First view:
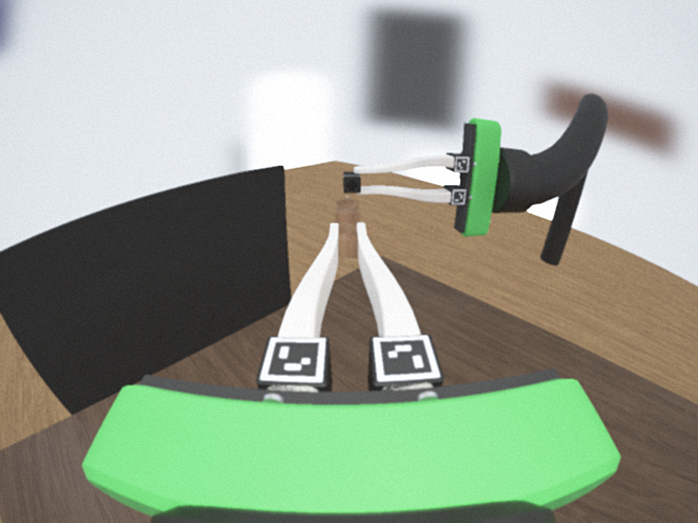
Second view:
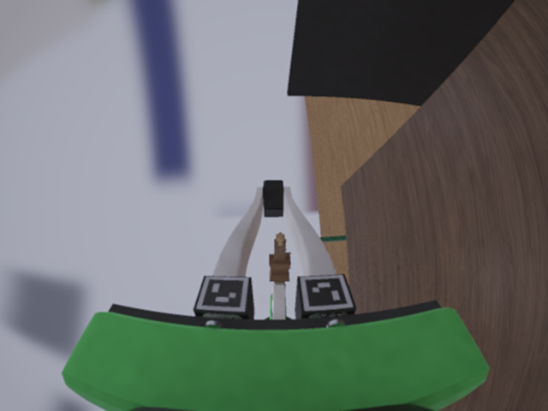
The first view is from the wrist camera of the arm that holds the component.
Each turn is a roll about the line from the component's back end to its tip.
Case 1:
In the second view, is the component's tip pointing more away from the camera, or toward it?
Toward
